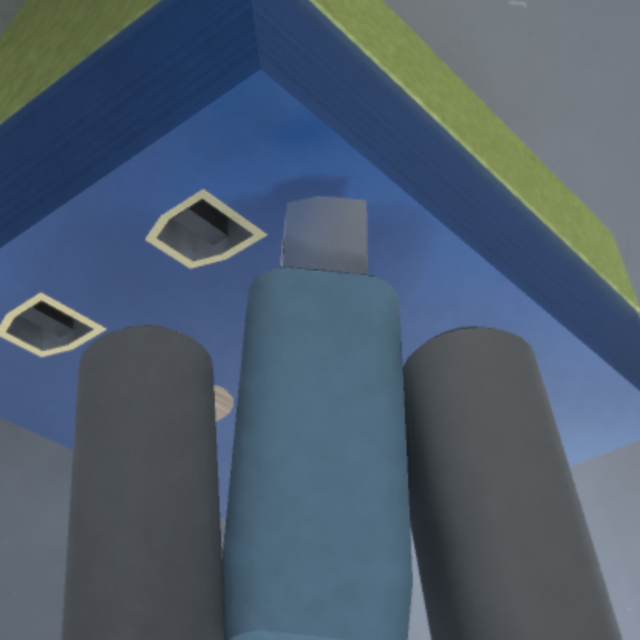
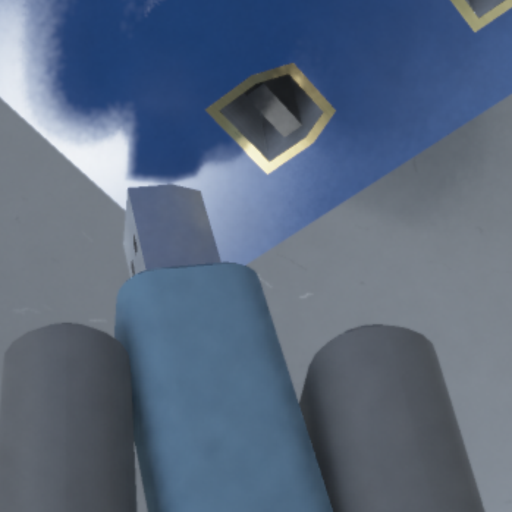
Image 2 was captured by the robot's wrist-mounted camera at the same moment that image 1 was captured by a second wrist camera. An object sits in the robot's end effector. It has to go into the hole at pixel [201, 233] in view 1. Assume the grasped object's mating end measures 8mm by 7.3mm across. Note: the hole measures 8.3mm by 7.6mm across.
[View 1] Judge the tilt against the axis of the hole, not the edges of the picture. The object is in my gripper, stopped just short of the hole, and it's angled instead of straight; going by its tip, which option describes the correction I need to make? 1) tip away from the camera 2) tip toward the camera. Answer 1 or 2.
2

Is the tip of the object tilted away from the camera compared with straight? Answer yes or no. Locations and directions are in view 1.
yes

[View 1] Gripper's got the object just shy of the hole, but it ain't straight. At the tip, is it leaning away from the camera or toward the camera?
Away

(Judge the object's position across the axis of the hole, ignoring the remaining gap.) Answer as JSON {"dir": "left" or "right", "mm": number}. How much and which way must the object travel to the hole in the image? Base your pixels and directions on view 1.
{"dir": "left", "mm": 12}

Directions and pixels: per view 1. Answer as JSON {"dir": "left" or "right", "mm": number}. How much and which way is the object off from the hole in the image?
{"dir": "right", "mm": 12}

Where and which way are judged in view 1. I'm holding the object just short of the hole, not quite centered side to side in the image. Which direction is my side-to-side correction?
Leftward.

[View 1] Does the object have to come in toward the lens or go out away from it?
out

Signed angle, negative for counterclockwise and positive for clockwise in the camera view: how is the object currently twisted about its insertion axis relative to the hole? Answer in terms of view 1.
44°

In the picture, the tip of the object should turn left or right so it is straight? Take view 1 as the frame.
left

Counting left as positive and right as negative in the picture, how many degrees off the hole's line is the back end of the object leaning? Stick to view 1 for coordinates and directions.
8°
